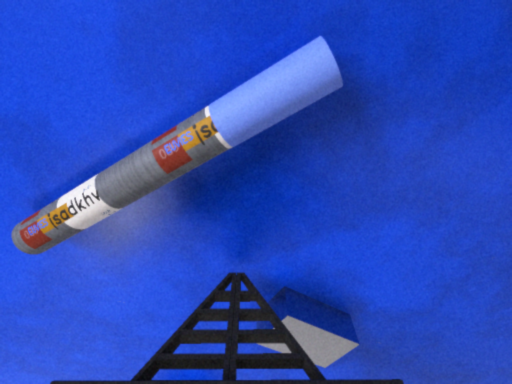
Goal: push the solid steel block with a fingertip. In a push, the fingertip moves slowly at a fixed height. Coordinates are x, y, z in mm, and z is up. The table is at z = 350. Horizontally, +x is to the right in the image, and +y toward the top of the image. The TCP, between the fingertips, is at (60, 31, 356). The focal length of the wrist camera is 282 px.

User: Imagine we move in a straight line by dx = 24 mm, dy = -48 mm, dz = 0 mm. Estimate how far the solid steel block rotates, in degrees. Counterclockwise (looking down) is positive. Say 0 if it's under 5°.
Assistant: 28
